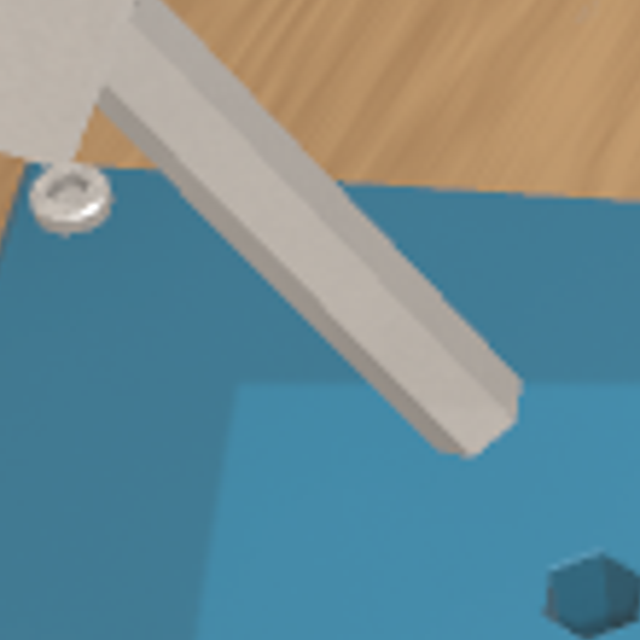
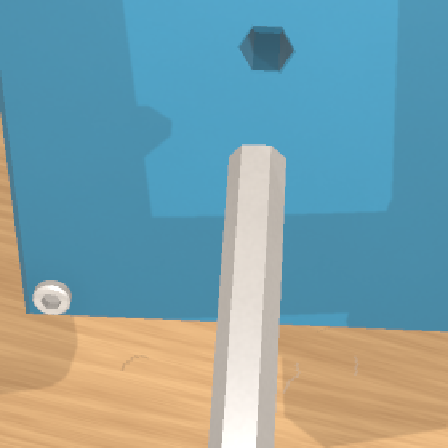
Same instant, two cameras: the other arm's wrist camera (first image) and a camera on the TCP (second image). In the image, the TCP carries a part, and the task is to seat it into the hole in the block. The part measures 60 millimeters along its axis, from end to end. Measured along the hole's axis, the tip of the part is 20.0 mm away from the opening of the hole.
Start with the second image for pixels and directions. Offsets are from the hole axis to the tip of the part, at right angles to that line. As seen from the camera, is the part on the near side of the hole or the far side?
far

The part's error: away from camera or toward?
Away from the camera.

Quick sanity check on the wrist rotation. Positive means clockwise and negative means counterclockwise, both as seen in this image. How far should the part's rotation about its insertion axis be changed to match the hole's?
3°

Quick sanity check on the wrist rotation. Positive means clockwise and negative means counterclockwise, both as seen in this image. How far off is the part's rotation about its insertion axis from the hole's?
-3°

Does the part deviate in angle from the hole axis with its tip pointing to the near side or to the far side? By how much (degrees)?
near side, 29°

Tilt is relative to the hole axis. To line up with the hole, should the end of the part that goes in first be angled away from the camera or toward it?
away
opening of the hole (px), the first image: (593, 593)
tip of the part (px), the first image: (478, 415)
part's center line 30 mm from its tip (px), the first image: (218, 145)
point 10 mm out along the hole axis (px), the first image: (583, 512)
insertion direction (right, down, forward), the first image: [0.01, 0.62, 0.79]
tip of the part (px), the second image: (257, 158)
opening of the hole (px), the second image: (266, 50)
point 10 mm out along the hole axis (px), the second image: (264, 79)
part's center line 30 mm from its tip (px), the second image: (245, 370)
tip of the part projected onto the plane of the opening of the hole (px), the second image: (262, 91)
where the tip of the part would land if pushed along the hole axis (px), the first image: (504, 583)

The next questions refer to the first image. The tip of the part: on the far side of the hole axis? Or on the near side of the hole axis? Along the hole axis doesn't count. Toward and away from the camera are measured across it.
far side
